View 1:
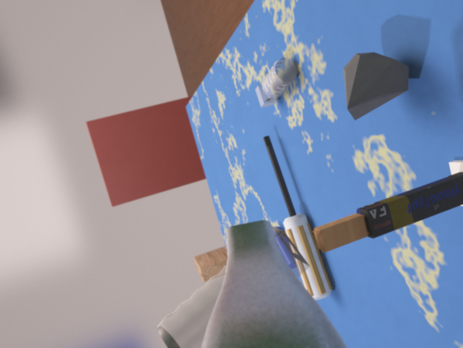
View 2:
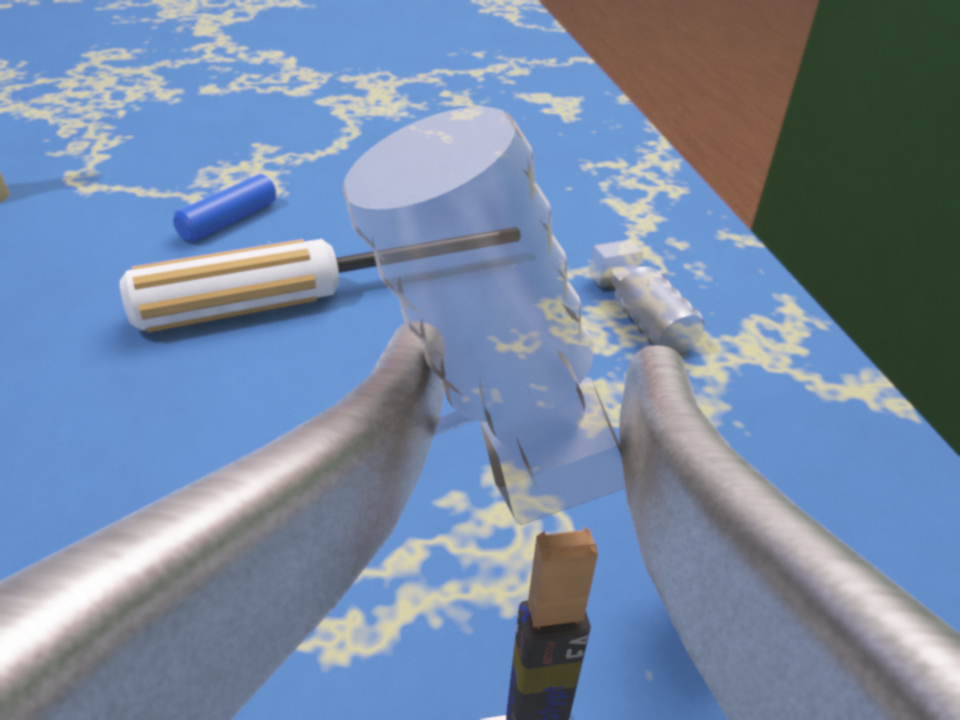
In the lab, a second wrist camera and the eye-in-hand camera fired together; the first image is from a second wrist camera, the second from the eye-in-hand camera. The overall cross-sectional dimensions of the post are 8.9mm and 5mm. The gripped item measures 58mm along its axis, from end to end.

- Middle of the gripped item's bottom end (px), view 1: (289, 245)
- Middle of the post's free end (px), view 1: (317, 240)
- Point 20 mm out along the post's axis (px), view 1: (270, 258)
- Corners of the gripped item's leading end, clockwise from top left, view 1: (269, 224), (283, 230), (311, 267), (294, 258)
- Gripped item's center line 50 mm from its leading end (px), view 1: (190, 332)
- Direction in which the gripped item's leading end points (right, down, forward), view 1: [0.77, -0.61, 0.20]
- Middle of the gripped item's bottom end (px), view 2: (562, 470)
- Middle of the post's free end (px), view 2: (567, 540)
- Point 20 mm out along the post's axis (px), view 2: (583, 452)
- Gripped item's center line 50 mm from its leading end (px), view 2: (452, 213)
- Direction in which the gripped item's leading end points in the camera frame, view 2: [0.32, 0.68, 0.66]
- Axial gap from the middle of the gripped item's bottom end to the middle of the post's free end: 9.0 mm
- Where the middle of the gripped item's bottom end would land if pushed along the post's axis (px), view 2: (557, 507)
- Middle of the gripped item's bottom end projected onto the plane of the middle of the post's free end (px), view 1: (309, 237)
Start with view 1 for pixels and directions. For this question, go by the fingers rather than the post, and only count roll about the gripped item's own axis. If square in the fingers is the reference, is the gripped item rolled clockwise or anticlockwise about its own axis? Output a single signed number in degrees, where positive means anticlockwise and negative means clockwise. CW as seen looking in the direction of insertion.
18.0
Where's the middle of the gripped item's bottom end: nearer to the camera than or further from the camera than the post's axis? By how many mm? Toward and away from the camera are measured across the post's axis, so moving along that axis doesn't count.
Further, 6.2 mm
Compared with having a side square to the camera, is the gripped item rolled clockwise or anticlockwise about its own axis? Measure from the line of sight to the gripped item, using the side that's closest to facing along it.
Clockwise
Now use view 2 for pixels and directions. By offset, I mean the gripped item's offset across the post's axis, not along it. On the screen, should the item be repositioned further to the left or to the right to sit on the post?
It should be repositioned further to the right.
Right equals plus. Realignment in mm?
2.5 mm
